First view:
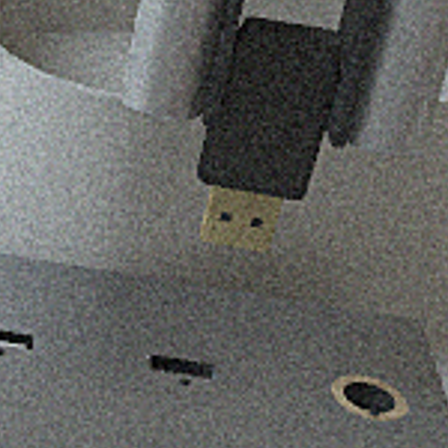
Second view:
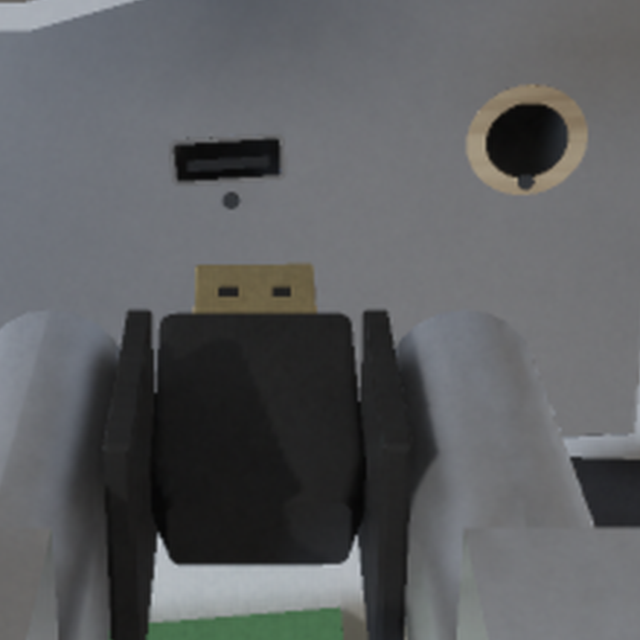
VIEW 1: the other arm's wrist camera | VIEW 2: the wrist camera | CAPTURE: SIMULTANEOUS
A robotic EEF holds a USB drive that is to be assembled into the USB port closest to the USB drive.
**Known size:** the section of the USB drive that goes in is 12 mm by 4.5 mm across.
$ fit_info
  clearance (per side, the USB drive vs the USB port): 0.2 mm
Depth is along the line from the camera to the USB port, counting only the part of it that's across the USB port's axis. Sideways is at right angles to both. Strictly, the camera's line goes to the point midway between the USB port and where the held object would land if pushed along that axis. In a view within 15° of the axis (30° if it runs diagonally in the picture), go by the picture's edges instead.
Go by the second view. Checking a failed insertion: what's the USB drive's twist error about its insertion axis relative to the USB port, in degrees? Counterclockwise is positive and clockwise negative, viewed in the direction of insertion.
-4°
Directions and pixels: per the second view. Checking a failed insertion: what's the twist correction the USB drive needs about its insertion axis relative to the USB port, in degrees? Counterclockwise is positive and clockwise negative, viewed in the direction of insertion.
4°
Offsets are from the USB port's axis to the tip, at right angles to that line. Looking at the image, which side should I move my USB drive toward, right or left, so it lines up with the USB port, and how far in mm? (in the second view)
Left, 2.9 mm
